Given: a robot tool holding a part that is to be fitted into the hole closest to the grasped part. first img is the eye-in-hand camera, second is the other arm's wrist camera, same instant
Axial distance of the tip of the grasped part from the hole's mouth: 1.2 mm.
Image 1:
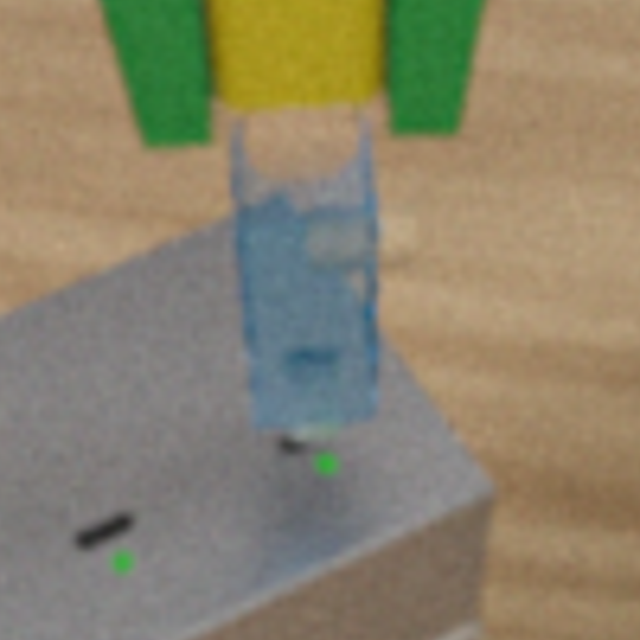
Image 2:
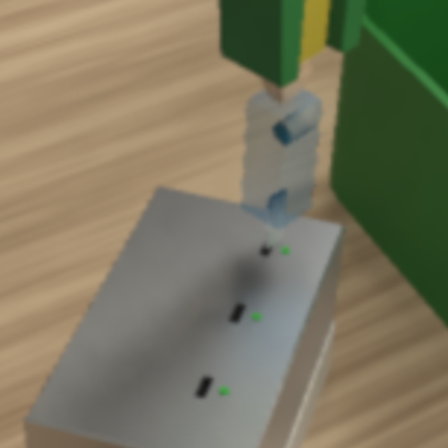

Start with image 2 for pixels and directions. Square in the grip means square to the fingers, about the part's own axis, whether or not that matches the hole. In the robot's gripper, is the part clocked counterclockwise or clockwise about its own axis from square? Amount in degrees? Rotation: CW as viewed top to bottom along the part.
Can't tell exactly from this view: probably between 16 degrees clockwise and 16 degrees counterclockwise. I'd look again from closer, or from another side.
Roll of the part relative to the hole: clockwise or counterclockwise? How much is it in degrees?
Can't tell exactly from this view: probably between 47 degrees clockwise and 15 degrees clockwise. A closer look or another angle would help.
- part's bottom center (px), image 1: x=315, y=436
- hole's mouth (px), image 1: x=307, y=435
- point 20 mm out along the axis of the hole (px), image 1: x=299, y=298
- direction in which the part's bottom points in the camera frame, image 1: [0.01, 0.42, 0.91]
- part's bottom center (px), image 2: x=273, y=242
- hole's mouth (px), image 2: x=267, y=247
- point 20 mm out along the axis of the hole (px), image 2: x=273, y=167
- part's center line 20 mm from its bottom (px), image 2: x=279, y=163
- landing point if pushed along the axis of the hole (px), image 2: x=273, y=247
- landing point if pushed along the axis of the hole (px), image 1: x=316, y=443
